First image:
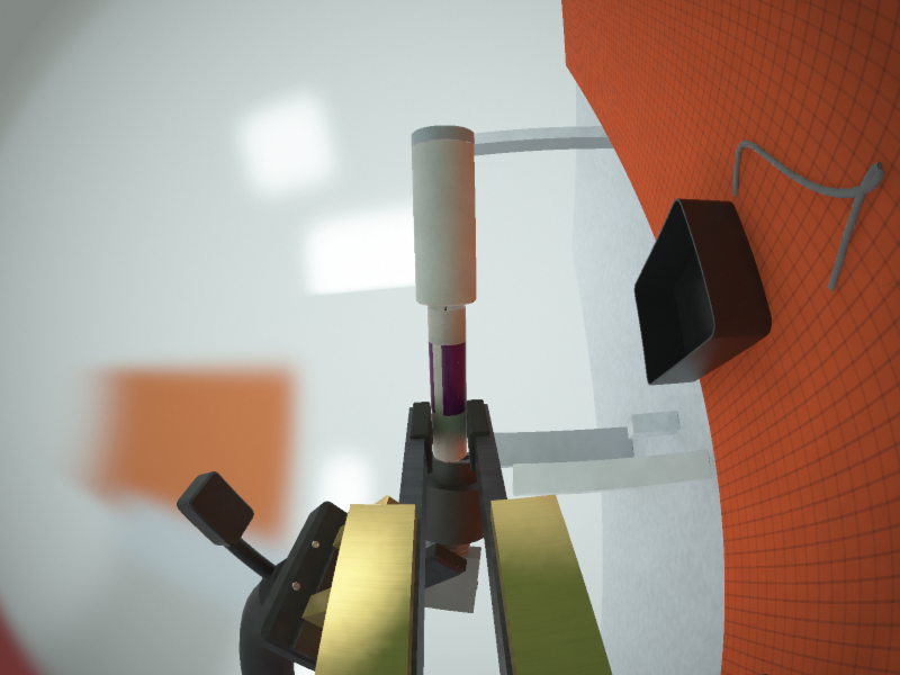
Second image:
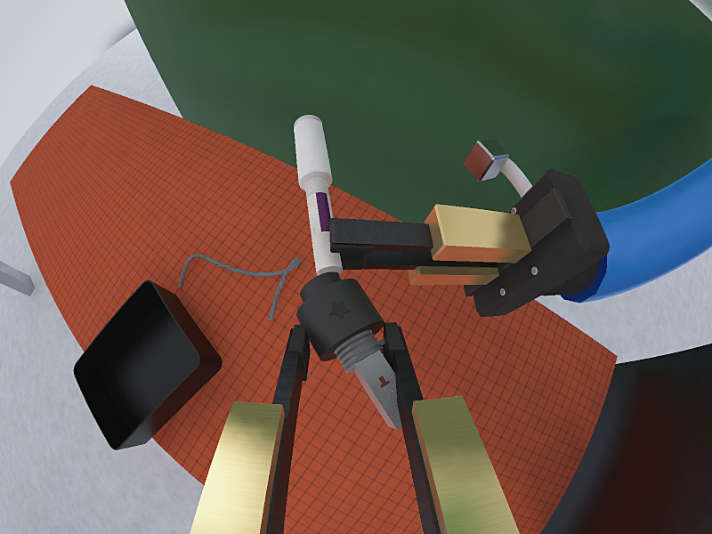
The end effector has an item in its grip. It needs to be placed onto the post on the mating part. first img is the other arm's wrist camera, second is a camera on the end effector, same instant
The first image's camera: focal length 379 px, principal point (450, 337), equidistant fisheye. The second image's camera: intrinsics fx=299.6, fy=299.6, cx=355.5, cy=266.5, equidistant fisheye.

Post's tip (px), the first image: (450, 456)
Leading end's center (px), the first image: (454, 456)
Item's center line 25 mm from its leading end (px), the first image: (449, 510)
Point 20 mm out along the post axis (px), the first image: (451, 494)
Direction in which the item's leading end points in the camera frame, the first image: [0.07, -1.00, 0.06]
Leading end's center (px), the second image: (319, 285)
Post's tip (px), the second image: (330, 275)
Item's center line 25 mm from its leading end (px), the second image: (344, 327)
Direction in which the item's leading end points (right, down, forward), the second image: [-0.51, -0.76, 0.40]
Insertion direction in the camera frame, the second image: [-0.18, -0.89, 0.42]
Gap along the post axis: 3.8 mm
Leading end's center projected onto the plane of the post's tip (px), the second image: (318, 278)
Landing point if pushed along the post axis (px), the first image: (454, 448)

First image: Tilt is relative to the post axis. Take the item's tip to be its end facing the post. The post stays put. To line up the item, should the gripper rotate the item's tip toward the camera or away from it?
Rotate the tip 20° toward the camera.

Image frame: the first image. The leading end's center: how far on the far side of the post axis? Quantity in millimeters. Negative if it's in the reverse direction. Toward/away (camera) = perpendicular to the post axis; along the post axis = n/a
5.9

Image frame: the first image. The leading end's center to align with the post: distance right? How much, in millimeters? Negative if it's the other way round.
-1.7

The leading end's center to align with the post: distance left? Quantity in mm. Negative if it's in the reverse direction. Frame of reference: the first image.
1.7

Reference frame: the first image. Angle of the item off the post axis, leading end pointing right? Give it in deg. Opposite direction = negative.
5

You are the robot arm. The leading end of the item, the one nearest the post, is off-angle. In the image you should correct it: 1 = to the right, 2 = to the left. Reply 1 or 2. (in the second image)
1

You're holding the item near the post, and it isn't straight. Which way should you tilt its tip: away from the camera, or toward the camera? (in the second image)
toward

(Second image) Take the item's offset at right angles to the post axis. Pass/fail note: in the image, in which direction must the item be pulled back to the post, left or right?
Right

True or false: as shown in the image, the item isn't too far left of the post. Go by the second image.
False
